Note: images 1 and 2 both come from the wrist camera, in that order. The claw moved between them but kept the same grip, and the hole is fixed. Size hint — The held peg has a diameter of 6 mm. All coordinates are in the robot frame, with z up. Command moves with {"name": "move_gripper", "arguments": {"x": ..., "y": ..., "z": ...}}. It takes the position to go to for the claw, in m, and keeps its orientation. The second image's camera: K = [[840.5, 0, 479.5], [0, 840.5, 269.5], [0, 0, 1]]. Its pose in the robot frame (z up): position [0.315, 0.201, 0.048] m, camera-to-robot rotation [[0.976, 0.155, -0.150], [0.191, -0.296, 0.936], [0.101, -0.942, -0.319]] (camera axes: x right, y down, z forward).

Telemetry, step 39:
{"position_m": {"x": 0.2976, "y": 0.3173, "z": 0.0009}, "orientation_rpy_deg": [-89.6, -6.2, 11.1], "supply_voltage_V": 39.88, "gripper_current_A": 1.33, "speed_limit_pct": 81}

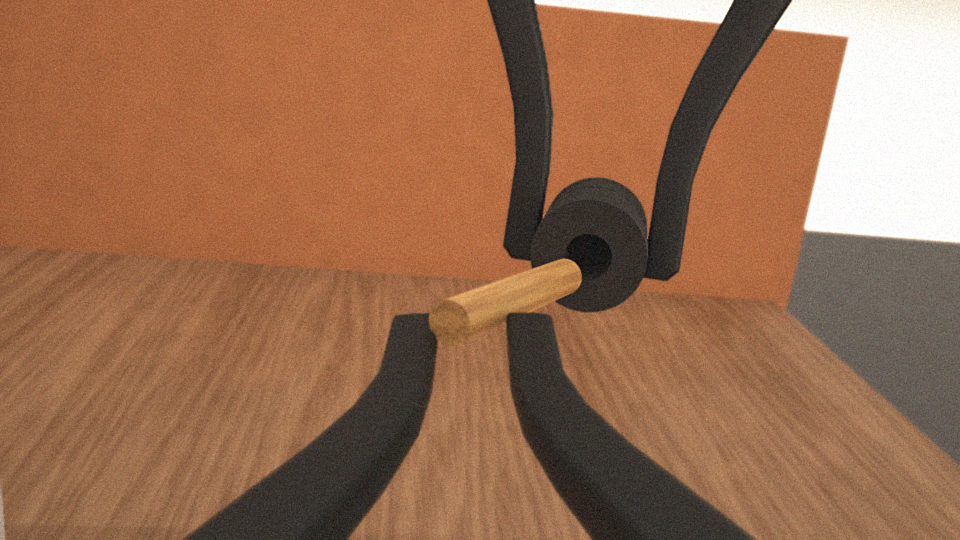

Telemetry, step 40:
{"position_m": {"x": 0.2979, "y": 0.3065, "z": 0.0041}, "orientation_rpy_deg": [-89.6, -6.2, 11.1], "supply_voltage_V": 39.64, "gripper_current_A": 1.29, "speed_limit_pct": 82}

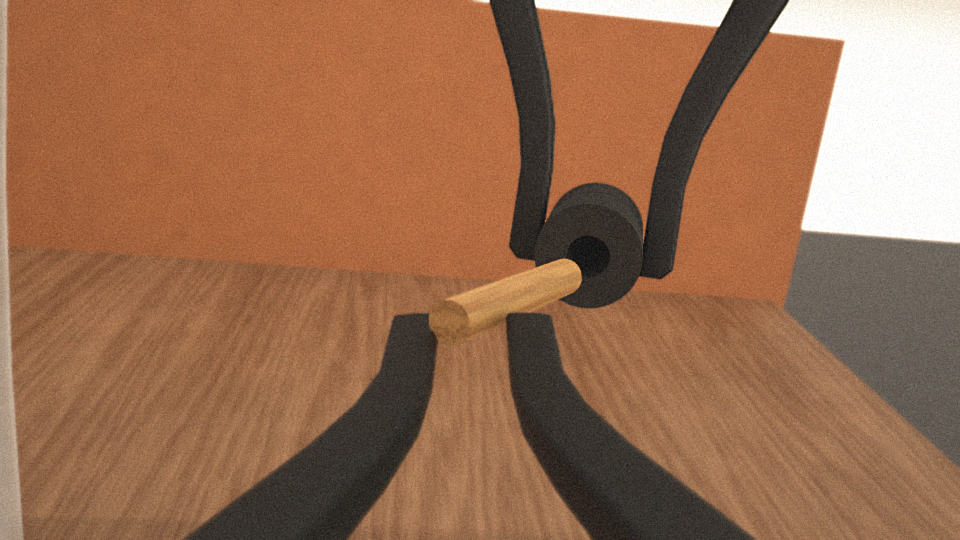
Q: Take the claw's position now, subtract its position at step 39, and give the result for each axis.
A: {"x": 0.0003, "y": -0.0108, "z": 0.0032}
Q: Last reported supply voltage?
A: 39.64 V
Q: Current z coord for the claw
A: 0.0041 m
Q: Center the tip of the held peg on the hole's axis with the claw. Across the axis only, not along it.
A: {"name": "move_gripper", "arguments": {"x": 0.3009, "y": 0.3065, "z": 0.0048}}
